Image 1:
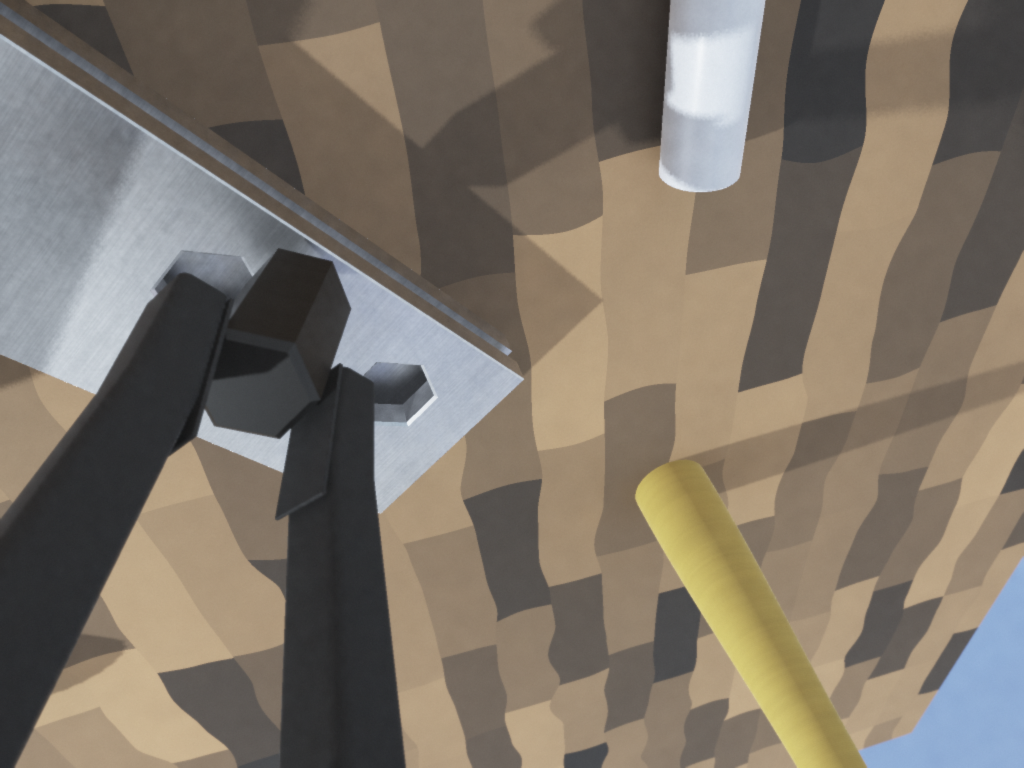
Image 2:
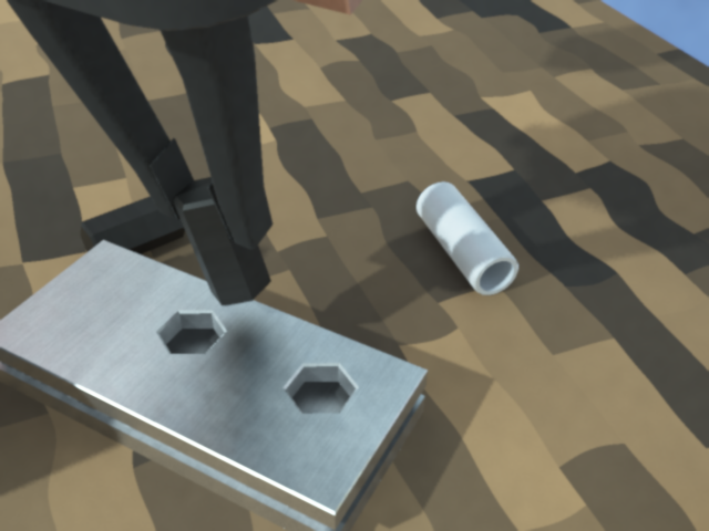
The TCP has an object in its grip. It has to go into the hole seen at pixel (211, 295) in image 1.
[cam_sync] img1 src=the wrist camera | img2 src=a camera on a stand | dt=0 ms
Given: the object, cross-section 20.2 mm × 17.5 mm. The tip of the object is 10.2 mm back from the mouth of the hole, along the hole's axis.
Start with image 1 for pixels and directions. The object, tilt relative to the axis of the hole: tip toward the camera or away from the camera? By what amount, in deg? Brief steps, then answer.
Tip at (300, 294)
30 mm back along its center line: (262, 367)
If it were straight, that would be at (308, 391)
The difference has a component of 20.0 px toward the camera
At about 4.9 px/mm, that's 20.0 / 4.9 = 4.1 mm
Its rear end leans asin(4.1 / 30) = 8° that way, so its tip points away from the camera
Final answer: 8 deg away

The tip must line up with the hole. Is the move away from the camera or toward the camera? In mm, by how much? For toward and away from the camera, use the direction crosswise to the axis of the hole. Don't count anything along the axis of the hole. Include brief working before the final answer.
Image 1: tip at (300, 294), hole at (211, 295)
Image 2: tip at (242, 289), hole at (191, 331)
Let g be the gap along the axis, d the offset away from image 1's camera, and s the offset to the right in image 1
s ≈ 16.7 mm
In image 1 it looks -2.3 mm out along the axis: 0.53 g + 0.84 d - 0.08 s = -2.3
In image 2 it looks 10.2 mm out along the axis: 0.72 g - 0.68 d - 0.13 s = 10.2
Solving: g = 10.1 mm, d = -7.5 mm
Final answer: 7.5 mm away

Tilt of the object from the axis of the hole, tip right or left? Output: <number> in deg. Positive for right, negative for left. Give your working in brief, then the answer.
Tip at (300, 294)
30 mm back along its center line: (262, 367)
If it were straight, that would be at (308, 391)
The difference has a component of 46.1 px left
At about 6.5 px/mm, that's 46.1 / 6.5 = 7.1 mm
Its rear end leans asin(7.1 / 30) = 14° that way, so its tip points right
Final answer: 14

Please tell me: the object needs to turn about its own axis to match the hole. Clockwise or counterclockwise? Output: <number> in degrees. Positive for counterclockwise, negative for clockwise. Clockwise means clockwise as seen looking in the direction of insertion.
2

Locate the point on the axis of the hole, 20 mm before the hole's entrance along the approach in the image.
(206, 354)

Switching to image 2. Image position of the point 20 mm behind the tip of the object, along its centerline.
(221, 237)

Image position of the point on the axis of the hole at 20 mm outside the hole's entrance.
(183, 284)

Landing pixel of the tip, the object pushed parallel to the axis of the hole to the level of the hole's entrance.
(244, 312)

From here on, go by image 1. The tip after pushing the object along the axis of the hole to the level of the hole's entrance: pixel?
(298, 267)
